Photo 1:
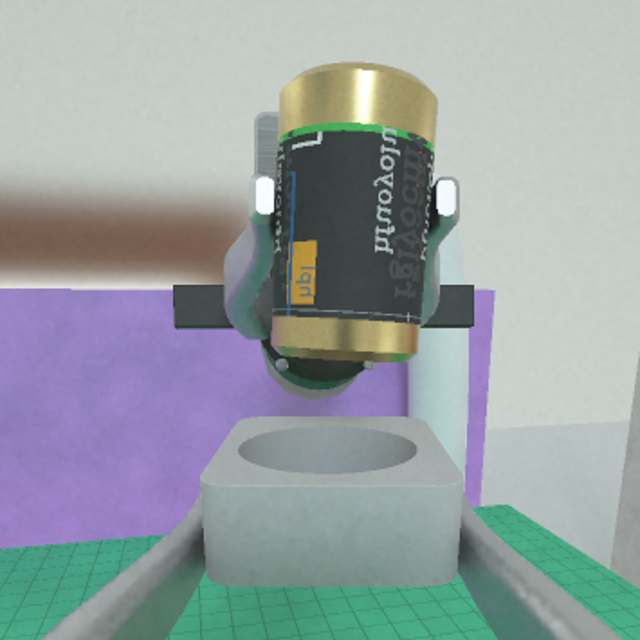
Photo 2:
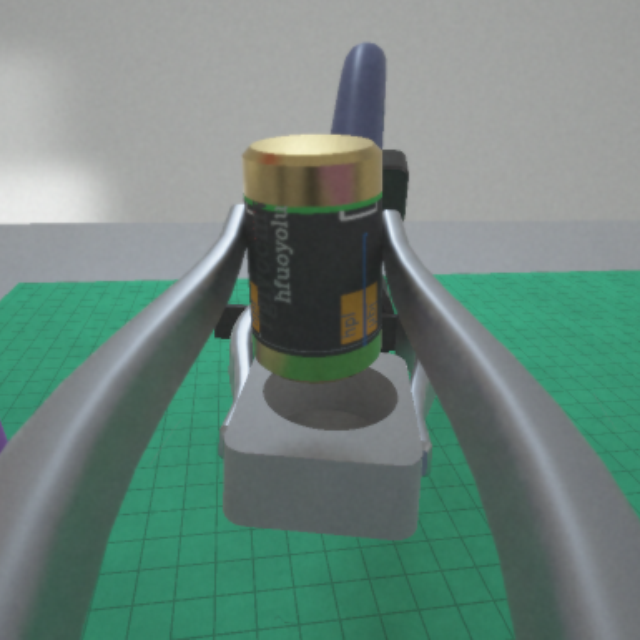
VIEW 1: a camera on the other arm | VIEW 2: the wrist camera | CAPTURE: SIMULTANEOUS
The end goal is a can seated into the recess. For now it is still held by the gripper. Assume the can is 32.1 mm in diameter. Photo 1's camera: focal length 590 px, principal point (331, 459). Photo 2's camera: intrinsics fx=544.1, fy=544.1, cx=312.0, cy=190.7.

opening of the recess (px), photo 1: (328, 446)
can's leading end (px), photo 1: (343, 357)
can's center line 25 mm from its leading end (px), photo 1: (350, 238)
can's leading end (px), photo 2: (317, 351)
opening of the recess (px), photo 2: (330, 390)
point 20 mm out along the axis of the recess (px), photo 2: (333, 322)
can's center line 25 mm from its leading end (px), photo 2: (314, 257)
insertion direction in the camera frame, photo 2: [-0.04, 0.98, 0.17]
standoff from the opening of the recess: 17.1 mm
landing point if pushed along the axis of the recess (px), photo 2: (314, 413)
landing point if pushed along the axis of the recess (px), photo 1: (343, 433)
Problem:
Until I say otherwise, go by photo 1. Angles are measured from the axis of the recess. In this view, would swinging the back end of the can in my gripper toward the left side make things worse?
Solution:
No
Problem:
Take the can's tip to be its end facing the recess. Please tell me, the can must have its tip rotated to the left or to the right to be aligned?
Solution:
To the right.
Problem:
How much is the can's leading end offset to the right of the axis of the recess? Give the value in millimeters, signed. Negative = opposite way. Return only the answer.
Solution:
3.4
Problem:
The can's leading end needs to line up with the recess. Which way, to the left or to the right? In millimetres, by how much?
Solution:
3.4 mm left
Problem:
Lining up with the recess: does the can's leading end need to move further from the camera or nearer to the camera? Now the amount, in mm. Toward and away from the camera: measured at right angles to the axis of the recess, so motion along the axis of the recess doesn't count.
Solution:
11.8 mm nearer
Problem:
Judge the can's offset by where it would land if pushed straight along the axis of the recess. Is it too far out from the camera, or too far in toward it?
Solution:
Too far out from the camera, 11.8 mm.
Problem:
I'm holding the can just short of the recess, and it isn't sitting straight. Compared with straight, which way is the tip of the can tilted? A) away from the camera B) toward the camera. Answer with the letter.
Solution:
B
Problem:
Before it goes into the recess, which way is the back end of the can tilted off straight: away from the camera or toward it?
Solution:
The back end is tilted 4.7° away from the camera.
